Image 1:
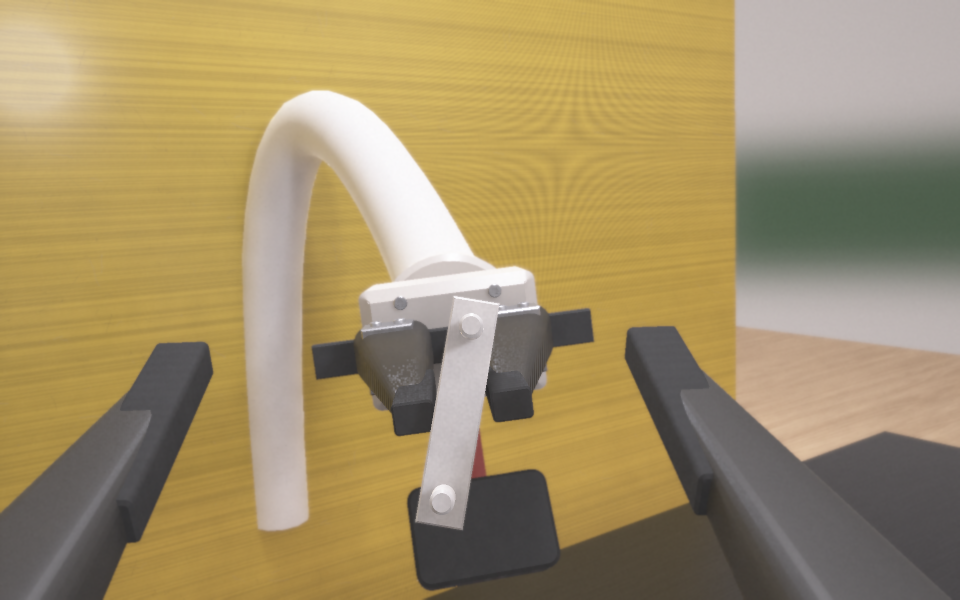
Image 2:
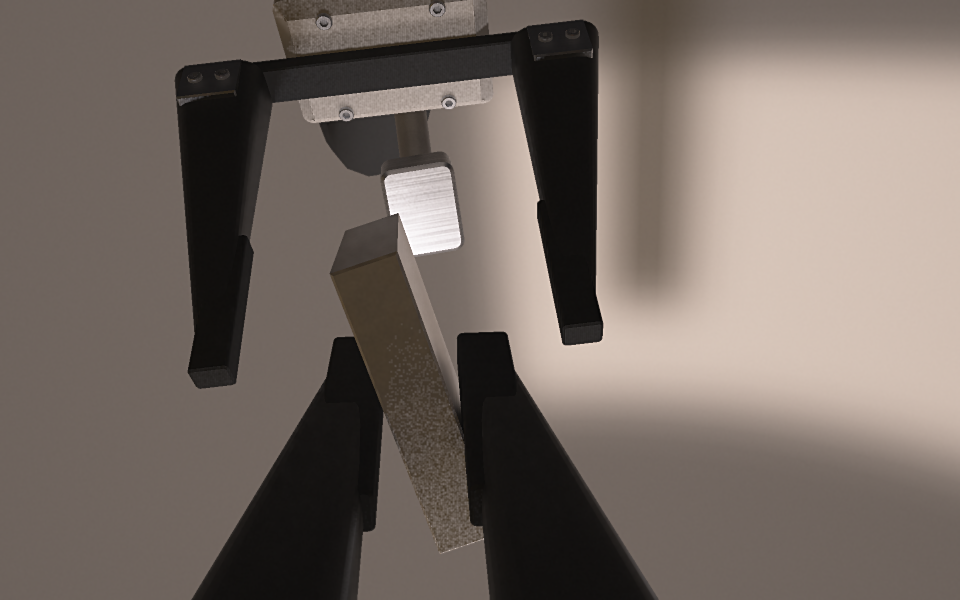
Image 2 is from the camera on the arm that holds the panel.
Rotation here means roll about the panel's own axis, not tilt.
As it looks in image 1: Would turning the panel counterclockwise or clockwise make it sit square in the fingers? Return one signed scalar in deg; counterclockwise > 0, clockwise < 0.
17
